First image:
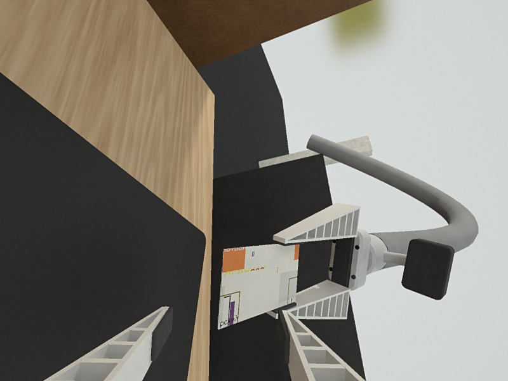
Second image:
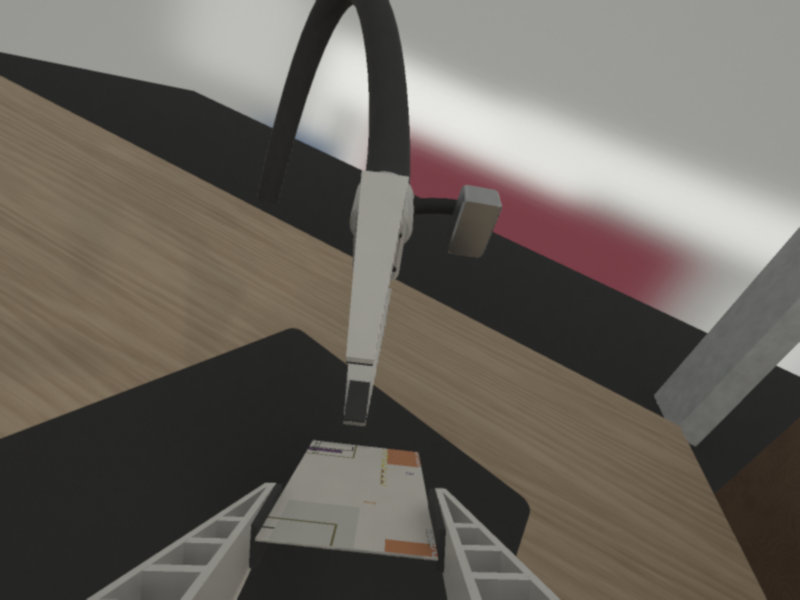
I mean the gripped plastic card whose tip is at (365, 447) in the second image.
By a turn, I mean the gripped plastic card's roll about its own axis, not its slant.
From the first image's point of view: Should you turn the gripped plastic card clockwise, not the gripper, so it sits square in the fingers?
yes
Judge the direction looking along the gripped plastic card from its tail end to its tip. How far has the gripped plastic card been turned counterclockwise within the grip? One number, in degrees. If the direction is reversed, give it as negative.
-4
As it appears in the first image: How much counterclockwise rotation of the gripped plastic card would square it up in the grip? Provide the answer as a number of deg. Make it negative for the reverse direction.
-4
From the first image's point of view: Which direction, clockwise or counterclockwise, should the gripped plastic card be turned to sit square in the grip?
clockwise
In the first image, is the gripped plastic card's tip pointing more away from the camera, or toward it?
toward
